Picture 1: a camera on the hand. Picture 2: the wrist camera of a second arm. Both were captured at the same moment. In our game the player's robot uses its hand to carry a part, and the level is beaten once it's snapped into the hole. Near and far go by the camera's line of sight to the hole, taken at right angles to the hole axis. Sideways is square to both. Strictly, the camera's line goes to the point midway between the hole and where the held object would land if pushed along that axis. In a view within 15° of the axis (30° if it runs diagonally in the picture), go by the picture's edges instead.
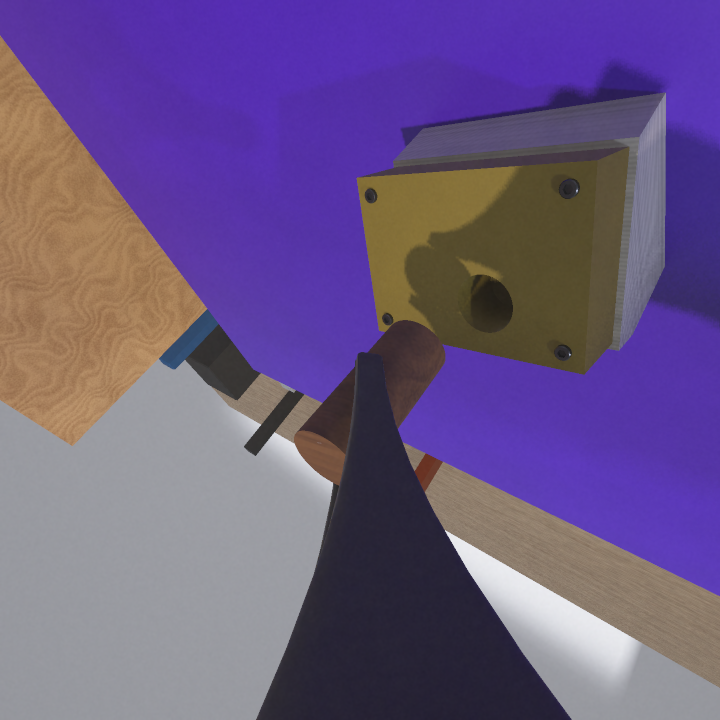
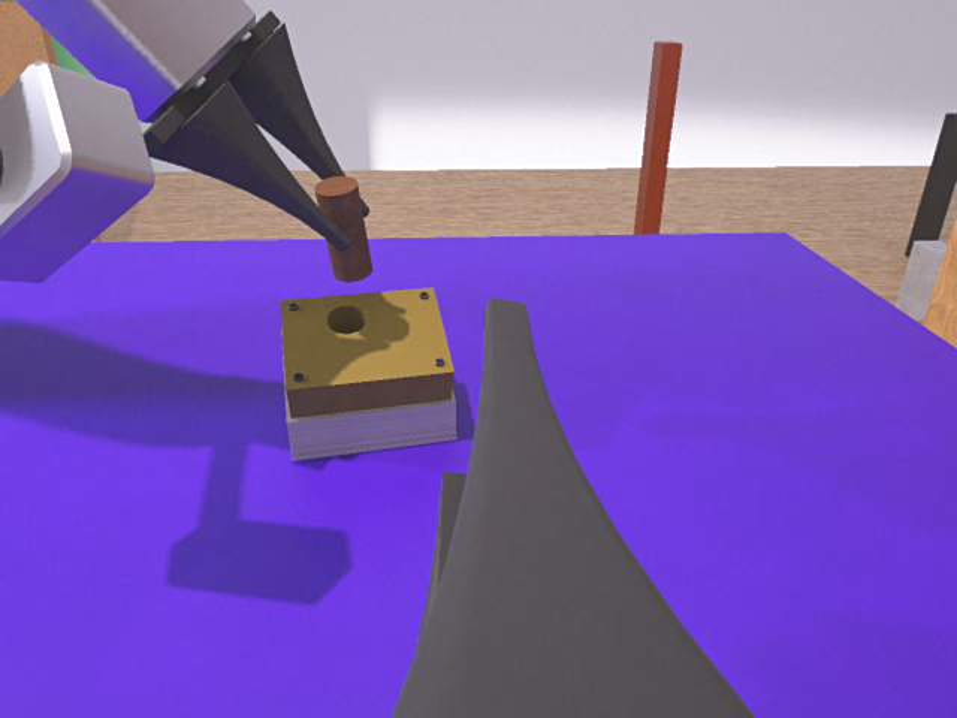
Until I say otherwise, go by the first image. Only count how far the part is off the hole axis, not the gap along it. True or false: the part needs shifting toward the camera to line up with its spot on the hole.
True
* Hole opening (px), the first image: [484, 304]
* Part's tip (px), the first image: [415, 347]
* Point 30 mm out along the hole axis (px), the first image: [421, 346]
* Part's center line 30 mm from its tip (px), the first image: [351, 428]
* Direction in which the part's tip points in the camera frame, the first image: [0.54, -0.61, 0.57]
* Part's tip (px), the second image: [353, 271]
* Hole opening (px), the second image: [346, 319]
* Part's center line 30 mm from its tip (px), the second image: [340, 207]
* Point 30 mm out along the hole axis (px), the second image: [343, 271]
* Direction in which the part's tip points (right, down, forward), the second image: [0.06, 0.77, 0.64]
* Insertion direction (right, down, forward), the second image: [-0.10, 0.64, 0.77]
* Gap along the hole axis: 27.2 mm
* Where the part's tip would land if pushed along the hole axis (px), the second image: [355, 314]
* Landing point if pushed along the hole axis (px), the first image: [471, 310]

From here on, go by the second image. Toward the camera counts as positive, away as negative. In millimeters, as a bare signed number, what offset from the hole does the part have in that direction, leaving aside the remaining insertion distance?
-2.7

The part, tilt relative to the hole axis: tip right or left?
Right
